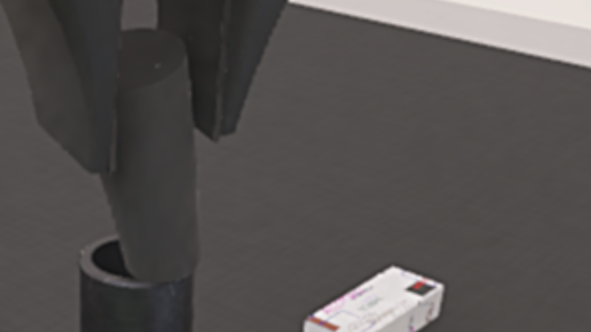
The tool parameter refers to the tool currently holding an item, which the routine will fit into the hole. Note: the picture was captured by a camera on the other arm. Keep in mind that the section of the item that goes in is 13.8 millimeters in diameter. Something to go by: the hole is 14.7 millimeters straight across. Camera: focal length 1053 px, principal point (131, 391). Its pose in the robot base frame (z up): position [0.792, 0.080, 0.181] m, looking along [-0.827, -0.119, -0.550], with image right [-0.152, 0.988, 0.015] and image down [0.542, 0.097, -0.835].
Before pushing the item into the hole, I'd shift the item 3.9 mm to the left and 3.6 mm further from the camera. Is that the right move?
No. Tilt the item's top 9° to the right and 15° further from the camera, pivoting on its bottom. Then make that move, and push it straight in.

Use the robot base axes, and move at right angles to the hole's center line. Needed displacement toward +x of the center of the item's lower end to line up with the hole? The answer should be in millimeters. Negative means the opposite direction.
-3.1

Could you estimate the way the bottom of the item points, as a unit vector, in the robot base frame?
[-0.27, 0.13, -0.95]

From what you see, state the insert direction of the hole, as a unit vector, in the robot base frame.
[0.00, 0.00, -1.00]

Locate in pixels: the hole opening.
(137, 257)

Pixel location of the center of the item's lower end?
(163, 257)

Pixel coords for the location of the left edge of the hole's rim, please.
(90, 256)

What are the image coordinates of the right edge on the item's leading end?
(201, 254)

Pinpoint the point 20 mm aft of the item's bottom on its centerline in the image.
(144, 147)

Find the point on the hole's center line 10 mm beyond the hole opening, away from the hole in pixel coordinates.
(139, 196)

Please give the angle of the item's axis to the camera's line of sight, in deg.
49

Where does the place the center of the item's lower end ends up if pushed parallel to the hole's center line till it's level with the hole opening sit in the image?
(163, 268)

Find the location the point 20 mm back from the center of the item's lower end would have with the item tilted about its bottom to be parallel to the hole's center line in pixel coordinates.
(168, 128)

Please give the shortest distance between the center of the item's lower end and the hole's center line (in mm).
5.3
